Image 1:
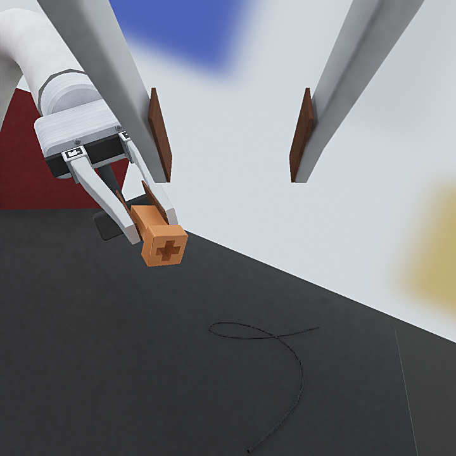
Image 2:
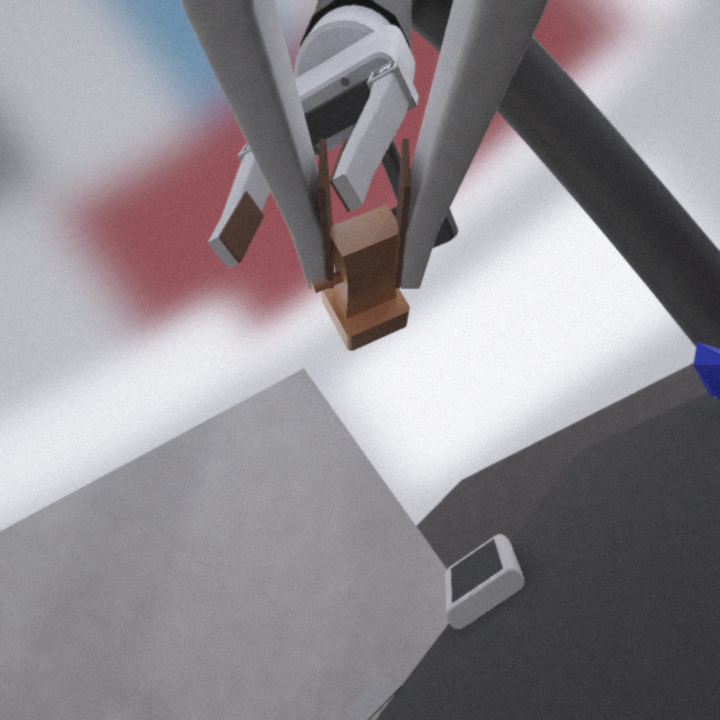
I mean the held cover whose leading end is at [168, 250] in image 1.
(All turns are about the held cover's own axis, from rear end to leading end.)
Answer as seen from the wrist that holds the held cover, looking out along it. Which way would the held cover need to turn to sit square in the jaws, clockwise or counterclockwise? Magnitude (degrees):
Clockwise, 26°
